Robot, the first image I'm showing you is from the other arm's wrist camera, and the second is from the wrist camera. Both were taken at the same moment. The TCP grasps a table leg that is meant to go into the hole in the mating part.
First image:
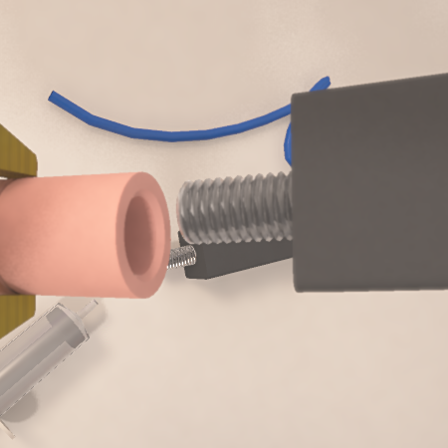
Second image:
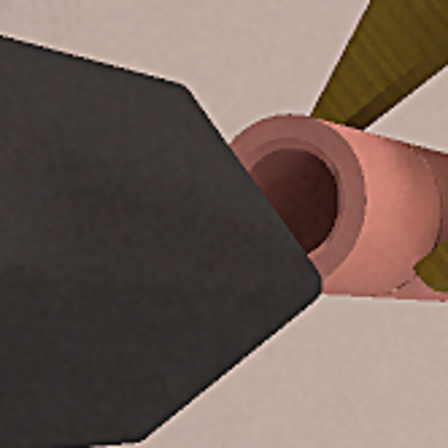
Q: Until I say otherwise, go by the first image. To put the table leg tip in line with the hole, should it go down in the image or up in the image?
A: down

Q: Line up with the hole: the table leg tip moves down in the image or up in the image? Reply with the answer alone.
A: down

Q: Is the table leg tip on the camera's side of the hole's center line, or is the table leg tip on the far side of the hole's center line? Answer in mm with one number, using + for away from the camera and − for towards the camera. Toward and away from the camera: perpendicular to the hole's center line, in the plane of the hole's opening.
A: 7.0

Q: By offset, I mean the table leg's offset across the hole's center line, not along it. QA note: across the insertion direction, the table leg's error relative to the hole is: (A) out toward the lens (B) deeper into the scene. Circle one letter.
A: B

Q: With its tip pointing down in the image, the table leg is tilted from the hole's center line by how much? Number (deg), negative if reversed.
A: 2.3

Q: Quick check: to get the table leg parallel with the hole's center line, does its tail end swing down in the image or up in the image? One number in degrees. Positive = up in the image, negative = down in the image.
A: -2.3

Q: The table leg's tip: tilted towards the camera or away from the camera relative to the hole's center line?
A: away

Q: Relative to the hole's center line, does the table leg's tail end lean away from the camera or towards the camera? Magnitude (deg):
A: towards, 2.2°
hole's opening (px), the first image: [145, 235]
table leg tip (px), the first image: [188, 212]
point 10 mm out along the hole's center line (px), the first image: [210, 235]
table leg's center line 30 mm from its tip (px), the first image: [394, 198]
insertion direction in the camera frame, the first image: [-0.93, -0.02, 0.37]
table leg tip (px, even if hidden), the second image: [240, 271]
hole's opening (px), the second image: [283, 203]
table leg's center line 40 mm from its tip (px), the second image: [36, 254]
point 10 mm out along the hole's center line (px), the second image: [238, 195]
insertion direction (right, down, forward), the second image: [0.56, -0.01, 0.83]
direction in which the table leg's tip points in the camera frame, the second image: [0.51, -0.01, 0.86]
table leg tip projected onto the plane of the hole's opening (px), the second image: [258, 273]
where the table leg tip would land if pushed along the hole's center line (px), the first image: [165, 213]
